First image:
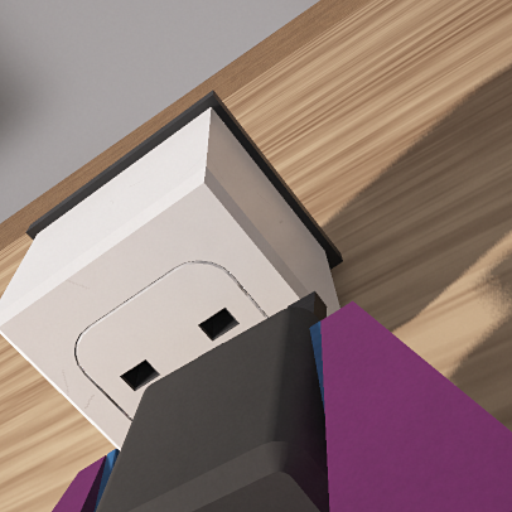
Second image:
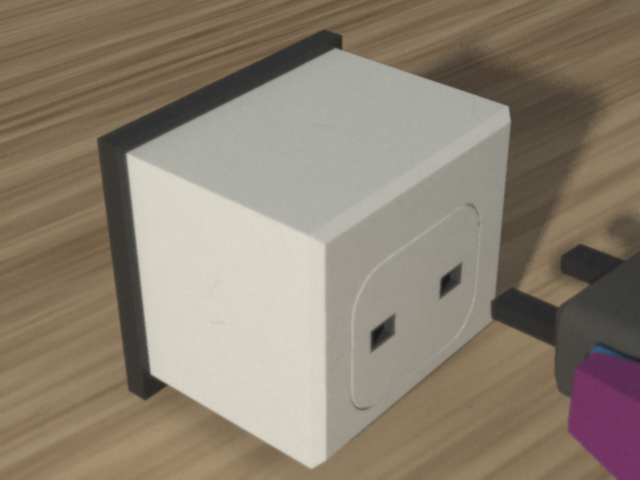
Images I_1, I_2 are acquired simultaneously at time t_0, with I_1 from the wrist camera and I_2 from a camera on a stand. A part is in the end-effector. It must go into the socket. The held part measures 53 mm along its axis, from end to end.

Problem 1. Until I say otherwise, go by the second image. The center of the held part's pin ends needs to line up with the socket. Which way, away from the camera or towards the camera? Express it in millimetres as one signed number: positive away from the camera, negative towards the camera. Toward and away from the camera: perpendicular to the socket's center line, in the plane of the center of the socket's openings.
-16.7
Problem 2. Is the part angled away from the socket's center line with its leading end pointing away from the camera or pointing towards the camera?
away
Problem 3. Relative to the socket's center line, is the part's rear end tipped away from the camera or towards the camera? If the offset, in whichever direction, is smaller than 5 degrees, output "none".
towards
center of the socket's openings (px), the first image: (178, 350)
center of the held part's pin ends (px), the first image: (261, 330)
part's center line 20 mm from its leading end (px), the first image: (249, 395)
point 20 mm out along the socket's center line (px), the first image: (172, 411)
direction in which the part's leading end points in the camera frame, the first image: [0.14, -0.35, 0.93]
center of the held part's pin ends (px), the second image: (535, 278)
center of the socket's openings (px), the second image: (417, 306)
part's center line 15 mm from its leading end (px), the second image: (598, 305)
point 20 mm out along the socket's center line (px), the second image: (506, 347)
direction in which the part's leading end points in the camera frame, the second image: [-0.69, -0.32, 0.65]
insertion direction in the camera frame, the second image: [-0.77, -0.35, 0.54]
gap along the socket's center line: 12.6 mm
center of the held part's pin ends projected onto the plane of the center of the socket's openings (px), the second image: (481, 256)
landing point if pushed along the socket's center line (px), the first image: (258, 297)
